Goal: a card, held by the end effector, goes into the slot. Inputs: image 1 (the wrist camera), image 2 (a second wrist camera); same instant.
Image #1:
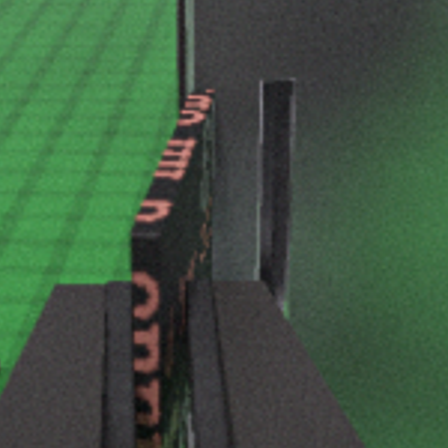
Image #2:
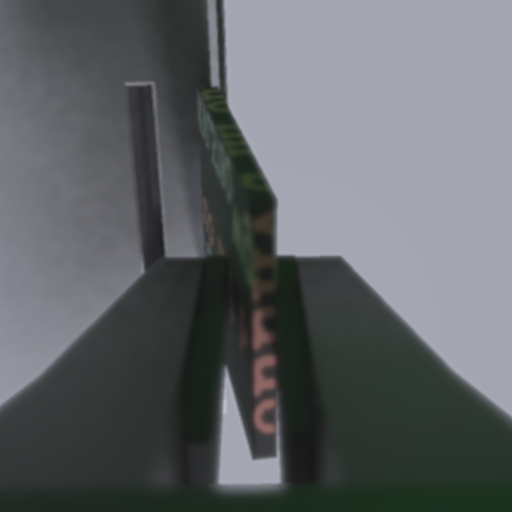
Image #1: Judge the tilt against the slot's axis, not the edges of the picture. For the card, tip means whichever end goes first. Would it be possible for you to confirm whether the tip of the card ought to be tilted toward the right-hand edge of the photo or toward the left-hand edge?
It ought to be tilted toward the left-hand edge.
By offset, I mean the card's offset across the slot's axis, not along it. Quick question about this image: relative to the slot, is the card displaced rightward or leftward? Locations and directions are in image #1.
It's displaced leftward.
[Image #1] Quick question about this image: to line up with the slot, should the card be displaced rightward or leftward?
It should be displaced rightward.
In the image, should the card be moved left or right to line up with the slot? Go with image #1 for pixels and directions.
Right
